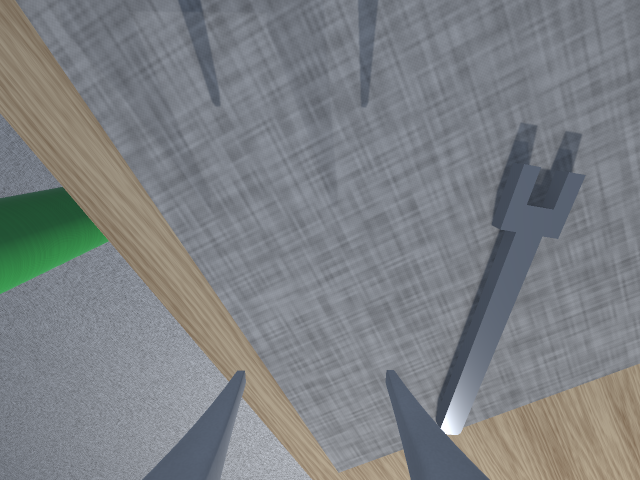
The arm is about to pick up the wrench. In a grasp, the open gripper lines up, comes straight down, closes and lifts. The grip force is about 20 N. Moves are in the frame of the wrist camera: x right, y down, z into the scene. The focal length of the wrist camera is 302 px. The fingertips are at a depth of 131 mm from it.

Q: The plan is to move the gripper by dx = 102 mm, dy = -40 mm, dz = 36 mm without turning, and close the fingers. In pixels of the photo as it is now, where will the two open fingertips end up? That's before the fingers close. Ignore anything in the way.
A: [446, 274] and [555, 274]

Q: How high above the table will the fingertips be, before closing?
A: 6 mm

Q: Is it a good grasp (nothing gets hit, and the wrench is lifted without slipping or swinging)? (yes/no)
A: yes
